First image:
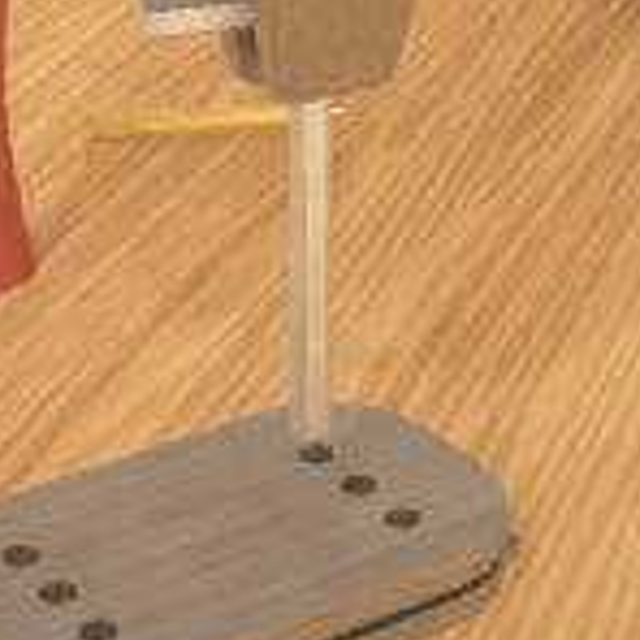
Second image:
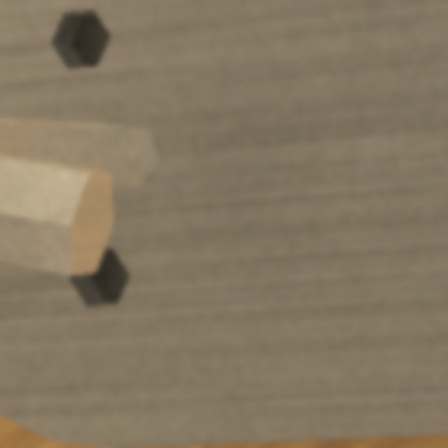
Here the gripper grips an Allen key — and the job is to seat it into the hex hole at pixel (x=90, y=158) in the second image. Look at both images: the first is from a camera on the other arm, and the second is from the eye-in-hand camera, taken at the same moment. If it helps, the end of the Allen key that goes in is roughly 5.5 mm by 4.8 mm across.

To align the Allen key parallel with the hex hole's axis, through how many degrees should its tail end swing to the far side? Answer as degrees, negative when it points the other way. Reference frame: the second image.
0
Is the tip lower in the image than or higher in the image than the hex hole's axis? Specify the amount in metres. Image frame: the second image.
higher, 0.0002 m
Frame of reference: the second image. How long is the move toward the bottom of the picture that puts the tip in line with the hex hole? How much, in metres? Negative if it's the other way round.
+0.0002
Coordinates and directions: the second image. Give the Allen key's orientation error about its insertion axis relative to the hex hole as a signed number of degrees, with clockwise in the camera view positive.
14°
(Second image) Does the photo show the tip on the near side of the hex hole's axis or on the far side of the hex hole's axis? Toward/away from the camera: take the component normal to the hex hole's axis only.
near side
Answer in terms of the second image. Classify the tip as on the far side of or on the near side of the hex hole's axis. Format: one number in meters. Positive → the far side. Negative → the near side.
-0.0077
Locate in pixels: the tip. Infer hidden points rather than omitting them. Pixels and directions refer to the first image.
(310, 433)
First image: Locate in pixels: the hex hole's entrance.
(358, 485)
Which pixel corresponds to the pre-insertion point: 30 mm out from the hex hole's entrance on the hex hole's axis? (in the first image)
(360, 292)
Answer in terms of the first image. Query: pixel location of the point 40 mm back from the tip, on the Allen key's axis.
(309, 157)
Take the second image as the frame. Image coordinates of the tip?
(129, 155)
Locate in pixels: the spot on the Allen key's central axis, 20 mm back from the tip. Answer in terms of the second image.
(30, 155)
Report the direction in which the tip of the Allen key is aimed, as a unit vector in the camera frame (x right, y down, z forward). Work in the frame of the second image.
[0.29, 0.00, 0.96]
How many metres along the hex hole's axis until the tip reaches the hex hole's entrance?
0.0107 m
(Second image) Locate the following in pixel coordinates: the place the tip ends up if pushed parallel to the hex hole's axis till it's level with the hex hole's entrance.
(172, 155)
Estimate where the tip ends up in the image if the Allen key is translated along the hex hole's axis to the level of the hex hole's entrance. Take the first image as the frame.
(311, 500)
